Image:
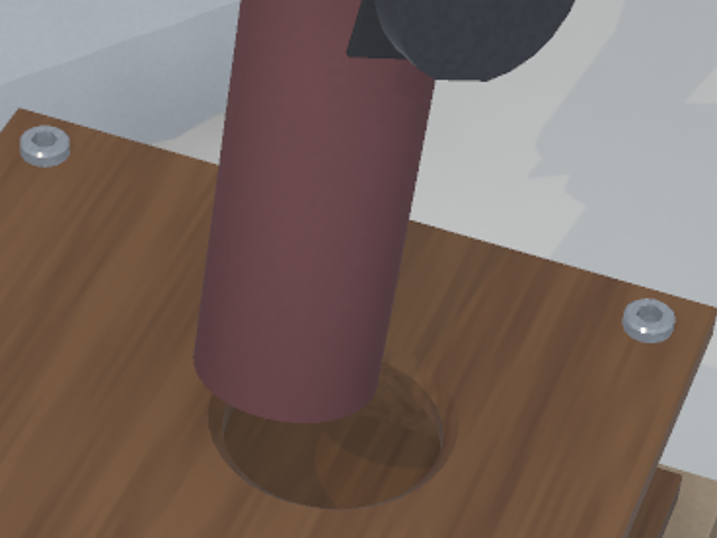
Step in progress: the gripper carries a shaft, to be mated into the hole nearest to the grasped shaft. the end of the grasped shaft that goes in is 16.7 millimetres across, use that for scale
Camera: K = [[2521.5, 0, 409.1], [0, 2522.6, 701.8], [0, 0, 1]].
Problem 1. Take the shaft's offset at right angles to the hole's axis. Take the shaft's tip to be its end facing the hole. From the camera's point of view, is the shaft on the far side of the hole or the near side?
The far side
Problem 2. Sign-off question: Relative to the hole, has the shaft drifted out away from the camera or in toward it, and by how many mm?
Out away from the camera, 2.1 mm
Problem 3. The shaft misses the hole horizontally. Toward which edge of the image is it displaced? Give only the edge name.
left
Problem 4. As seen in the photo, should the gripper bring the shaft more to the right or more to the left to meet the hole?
It should bring it more to the right.
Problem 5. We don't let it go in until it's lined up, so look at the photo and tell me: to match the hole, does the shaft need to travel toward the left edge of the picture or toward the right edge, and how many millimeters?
Toward the right edge, 4.5 mm
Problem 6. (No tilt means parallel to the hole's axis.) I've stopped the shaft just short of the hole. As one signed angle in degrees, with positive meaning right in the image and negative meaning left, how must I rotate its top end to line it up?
-6°
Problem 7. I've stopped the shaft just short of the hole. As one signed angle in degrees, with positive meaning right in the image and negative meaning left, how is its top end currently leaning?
6°
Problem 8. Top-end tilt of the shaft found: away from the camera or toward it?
The top end is tilted 10° away from the camera.
